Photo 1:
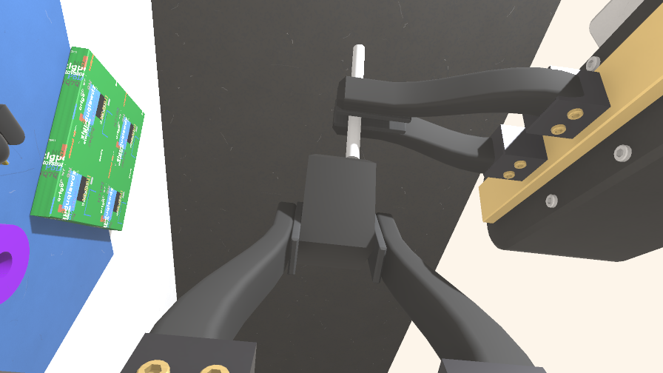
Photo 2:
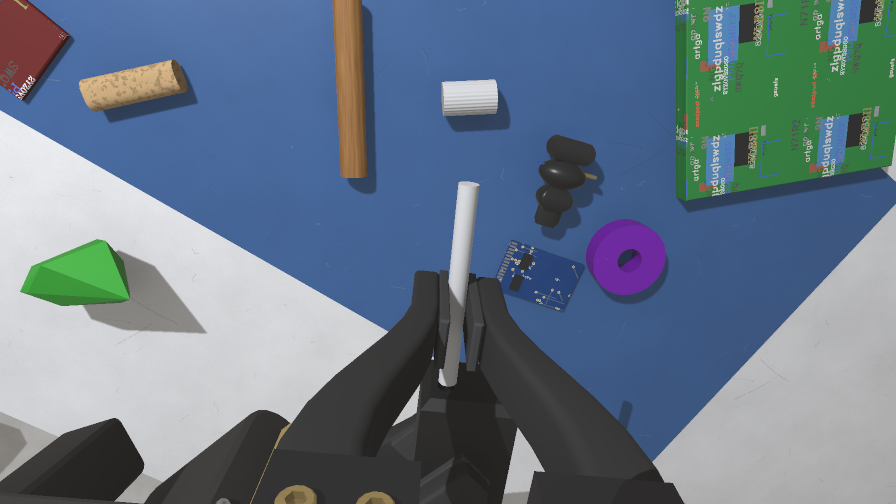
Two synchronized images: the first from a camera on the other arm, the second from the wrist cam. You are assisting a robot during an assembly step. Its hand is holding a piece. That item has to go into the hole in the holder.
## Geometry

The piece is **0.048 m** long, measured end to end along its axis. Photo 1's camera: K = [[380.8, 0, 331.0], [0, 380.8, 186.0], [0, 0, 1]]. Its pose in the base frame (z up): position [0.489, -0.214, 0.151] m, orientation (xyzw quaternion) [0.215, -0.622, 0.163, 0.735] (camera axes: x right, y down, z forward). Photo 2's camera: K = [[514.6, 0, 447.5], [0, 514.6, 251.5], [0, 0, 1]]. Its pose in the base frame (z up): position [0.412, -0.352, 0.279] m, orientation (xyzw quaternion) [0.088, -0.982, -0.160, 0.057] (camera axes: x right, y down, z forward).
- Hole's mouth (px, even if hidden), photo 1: [348, 164]
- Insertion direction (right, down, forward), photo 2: [-0.12, 0.93, 0.34]
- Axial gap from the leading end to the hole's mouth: 1.9 mm
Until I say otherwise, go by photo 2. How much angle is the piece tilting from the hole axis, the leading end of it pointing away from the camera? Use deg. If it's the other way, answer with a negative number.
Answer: 0
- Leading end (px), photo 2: [447, 381]
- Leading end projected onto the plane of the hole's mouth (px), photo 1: [352, 164]
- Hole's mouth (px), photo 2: [446, 385]
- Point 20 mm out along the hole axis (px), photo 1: [351, 114]
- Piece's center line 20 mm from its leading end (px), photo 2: [455, 305]
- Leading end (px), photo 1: [352, 159]
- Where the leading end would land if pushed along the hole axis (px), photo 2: [446, 387]
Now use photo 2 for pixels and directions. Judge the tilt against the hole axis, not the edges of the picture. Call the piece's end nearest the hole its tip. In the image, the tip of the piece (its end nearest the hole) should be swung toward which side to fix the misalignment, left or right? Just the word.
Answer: left
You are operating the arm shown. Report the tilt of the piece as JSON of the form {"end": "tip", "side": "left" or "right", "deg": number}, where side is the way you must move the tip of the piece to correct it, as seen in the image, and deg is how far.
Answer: {"end": "tip", "side": "left", "deg": 2}
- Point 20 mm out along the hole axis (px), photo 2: [457, 311]
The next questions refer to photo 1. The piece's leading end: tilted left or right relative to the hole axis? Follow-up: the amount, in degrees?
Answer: 0 degrees
